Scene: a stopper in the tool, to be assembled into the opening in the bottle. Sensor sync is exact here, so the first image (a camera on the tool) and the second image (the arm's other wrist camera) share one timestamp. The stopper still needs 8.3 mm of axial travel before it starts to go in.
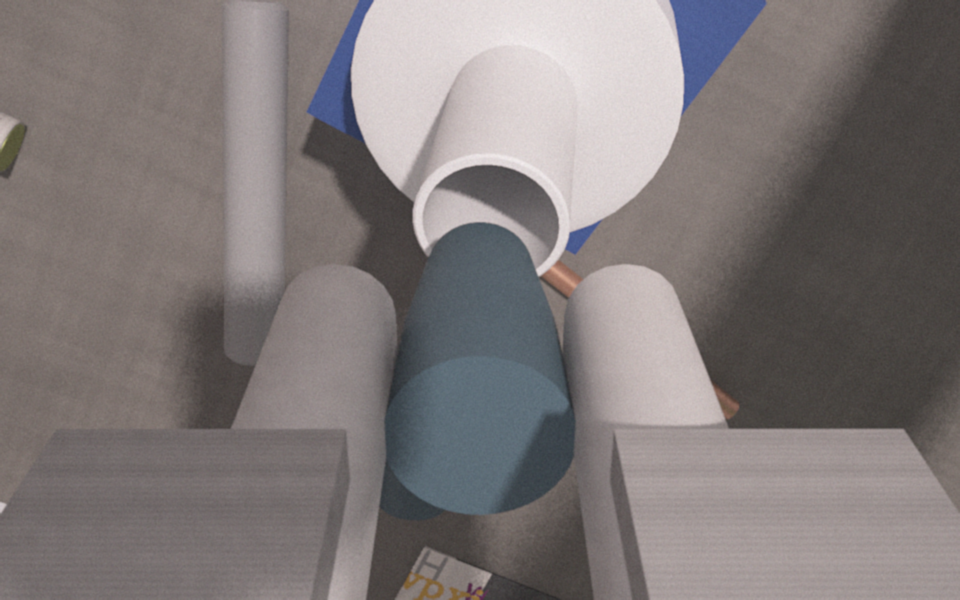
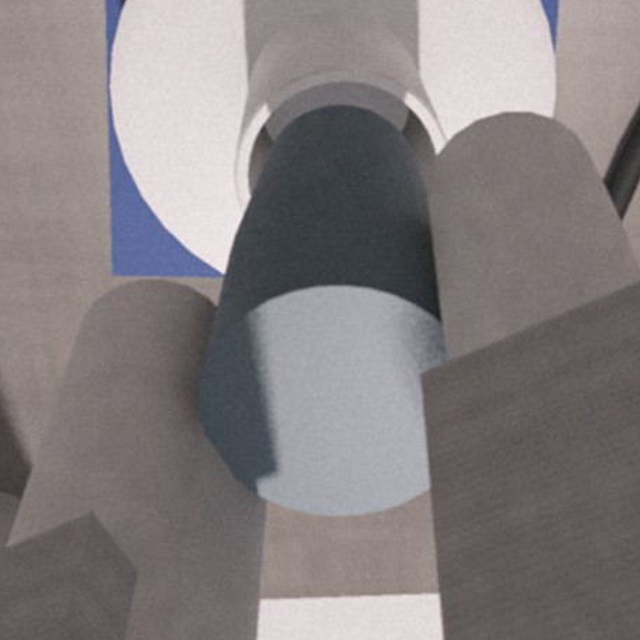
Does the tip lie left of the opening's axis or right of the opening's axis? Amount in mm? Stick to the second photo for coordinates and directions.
left, 0.5 mm
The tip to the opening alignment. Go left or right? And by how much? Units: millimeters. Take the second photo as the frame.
right, 0.5 mm
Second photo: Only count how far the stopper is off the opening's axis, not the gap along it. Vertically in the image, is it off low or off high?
High
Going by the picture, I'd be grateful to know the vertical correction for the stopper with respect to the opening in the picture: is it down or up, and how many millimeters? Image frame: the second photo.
Down, 2.4 mm
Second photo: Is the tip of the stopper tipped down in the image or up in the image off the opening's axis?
up
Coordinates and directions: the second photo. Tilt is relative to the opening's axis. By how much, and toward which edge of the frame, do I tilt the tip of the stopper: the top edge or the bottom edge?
10° toward the bottom edge
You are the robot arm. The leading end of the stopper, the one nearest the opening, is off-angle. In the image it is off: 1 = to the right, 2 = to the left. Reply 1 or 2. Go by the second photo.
1
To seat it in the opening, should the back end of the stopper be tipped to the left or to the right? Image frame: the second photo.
right
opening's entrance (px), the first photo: (490, 225)
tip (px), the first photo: (479, 270)
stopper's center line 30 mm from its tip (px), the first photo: (479, 388)
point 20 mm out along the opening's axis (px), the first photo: (474, 307)
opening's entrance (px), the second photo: (343, 175)
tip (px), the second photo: (340, 174)
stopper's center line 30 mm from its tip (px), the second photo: (338, 336)
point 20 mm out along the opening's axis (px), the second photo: (349, 232)
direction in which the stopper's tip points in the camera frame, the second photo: [0.00, -0.47, 0.88]
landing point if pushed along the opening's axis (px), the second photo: (338, 154)
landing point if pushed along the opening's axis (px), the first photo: (486, 238)
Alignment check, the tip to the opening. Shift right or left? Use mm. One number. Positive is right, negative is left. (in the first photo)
+0.3
